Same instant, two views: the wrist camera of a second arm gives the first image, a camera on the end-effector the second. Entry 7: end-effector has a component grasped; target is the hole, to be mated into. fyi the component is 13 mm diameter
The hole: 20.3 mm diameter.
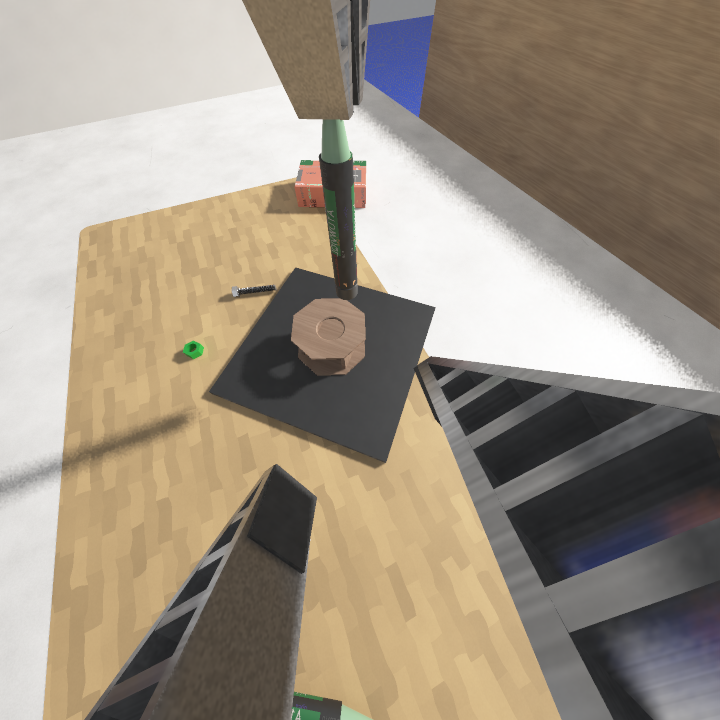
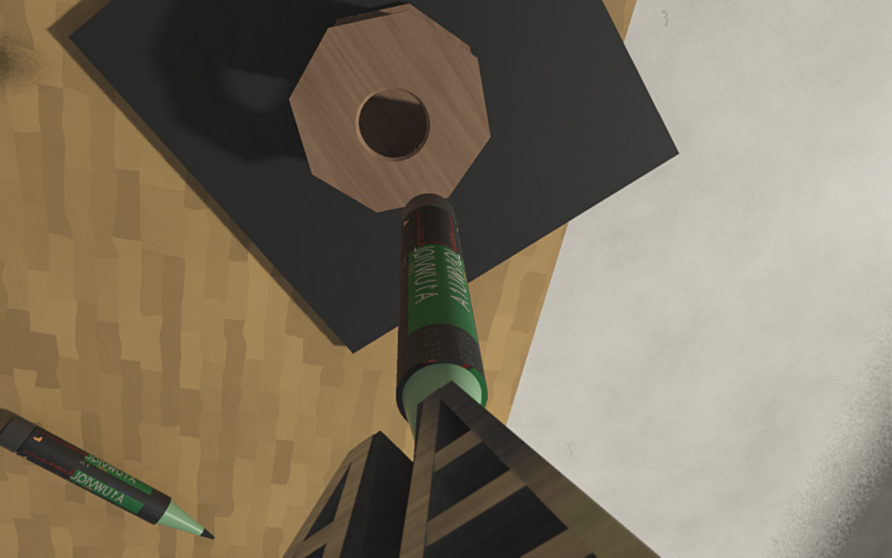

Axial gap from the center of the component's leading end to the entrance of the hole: 43.1 mm
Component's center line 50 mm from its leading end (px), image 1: (340, 214)
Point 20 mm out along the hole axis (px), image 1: (327, 311)
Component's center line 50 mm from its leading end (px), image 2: (435, 316)
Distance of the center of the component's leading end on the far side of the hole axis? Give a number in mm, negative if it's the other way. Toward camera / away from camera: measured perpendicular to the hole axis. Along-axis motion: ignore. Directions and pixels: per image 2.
12.1
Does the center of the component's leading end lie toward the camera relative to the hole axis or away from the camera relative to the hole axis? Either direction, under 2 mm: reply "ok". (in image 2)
Away
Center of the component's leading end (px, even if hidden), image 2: (428, 217)
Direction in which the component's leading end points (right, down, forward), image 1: [0.02, 0.50, 0.87]
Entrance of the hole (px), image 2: (392, 125)
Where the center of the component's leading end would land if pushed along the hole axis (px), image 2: (424, 165)
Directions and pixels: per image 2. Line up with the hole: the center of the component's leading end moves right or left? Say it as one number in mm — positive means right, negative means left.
-9.2
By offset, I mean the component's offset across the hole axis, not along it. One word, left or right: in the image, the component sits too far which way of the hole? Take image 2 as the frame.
right
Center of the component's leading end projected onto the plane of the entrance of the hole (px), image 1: (349, 333)
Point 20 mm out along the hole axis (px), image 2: (391, 143)
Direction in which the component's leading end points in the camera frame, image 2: [-0.05, -0.43, 0.90]
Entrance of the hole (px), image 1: (330, 328)
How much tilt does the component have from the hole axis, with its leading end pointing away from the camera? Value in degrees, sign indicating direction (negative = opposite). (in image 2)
1
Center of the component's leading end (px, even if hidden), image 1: (347, 293)
